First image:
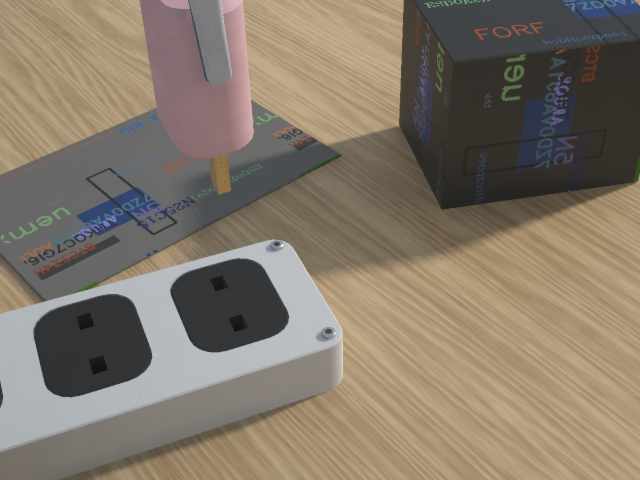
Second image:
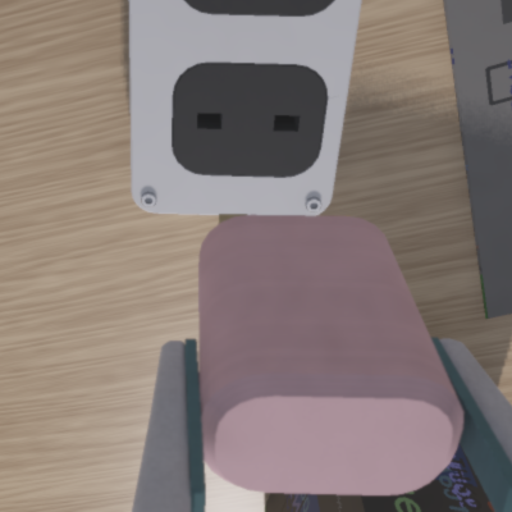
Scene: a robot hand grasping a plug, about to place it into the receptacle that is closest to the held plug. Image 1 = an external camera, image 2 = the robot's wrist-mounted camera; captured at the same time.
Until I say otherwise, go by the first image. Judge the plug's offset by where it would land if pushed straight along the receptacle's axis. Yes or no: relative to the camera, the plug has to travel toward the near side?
Yes
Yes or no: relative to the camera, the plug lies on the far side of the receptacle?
Yes
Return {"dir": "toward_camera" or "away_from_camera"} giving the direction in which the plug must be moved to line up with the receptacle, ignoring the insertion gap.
{"dir": "toward_camera"}
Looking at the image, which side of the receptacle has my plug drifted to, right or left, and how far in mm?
Left, 0.6 mm
